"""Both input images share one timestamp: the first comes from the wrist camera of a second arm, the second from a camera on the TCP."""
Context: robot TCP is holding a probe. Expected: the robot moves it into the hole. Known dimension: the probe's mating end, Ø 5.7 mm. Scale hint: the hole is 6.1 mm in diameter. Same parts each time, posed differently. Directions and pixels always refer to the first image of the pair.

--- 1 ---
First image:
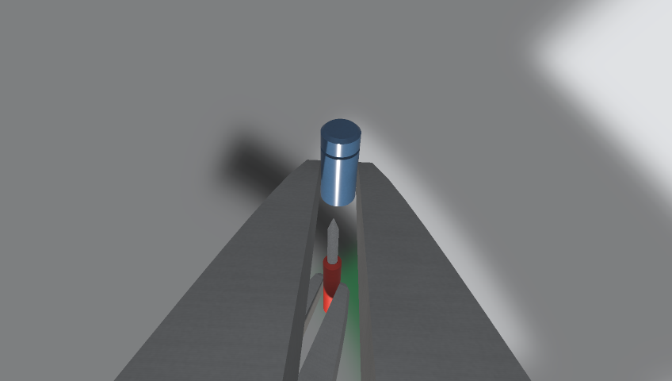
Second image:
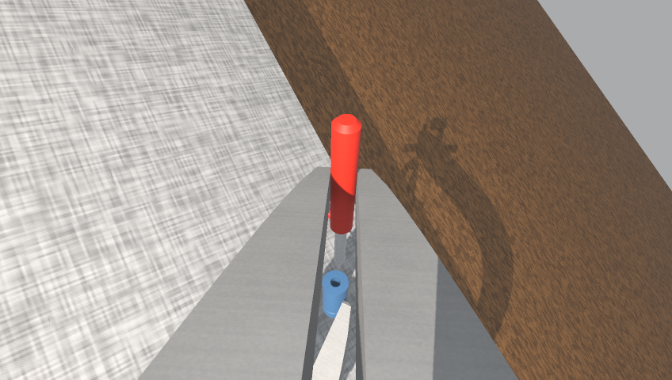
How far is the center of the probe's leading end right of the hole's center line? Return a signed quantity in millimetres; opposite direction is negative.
-2
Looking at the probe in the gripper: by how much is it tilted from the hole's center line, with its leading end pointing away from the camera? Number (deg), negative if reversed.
-1
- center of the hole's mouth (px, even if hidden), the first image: (338, 193)

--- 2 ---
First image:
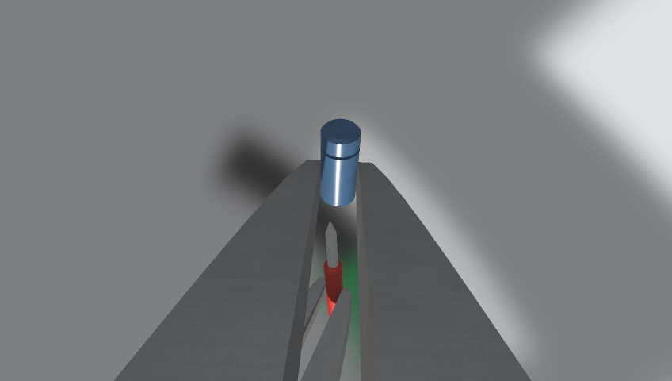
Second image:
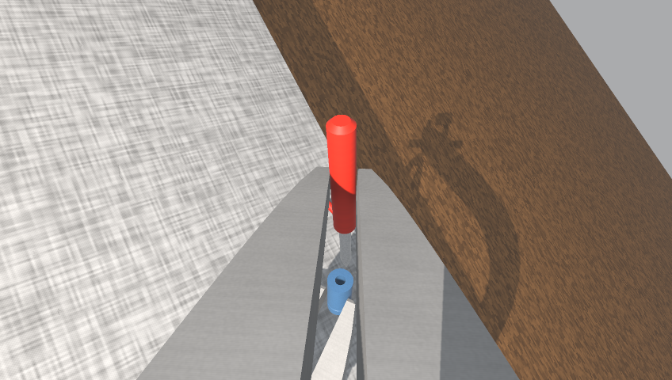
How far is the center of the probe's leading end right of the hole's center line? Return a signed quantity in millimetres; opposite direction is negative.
-3
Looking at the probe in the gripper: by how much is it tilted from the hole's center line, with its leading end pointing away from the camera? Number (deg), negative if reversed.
+1
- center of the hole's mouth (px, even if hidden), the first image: (338, 193)
